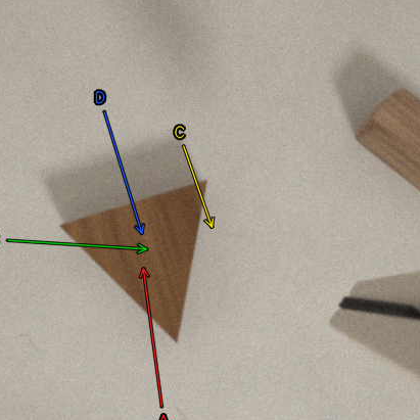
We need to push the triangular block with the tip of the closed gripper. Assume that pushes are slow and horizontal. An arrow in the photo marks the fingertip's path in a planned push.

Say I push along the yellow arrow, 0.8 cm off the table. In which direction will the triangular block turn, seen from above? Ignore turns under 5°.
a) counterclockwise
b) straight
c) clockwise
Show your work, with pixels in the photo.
The push goes from [183, 145] to [211, 226].
In the photo, it goes mostly down.
The center of mass is at [148, 249].
The push's line passes right of the center of mass.
Pushing down, right of the center of mass, turns it clockwise.
Answer: c
